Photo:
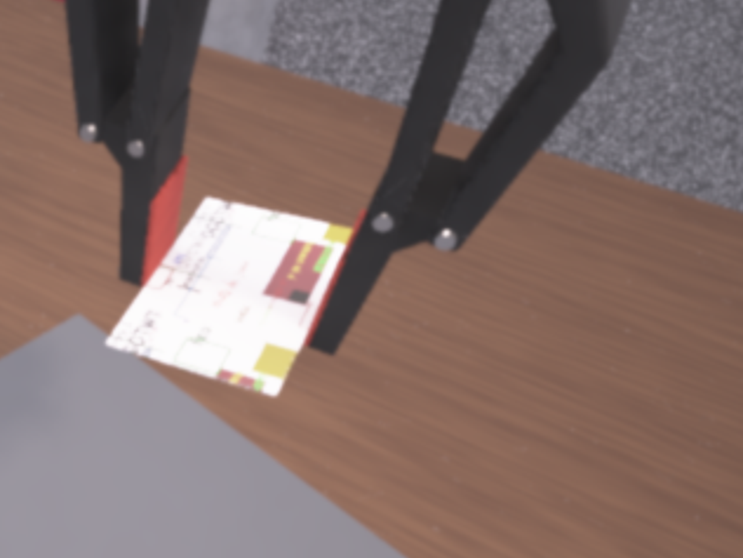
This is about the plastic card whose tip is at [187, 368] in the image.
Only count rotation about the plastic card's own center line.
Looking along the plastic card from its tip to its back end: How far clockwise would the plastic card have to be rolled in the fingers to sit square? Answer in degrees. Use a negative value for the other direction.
5.7

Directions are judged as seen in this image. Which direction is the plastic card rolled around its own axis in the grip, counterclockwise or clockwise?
counterclockwise

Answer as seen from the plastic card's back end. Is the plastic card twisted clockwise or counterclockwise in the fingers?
clockwise
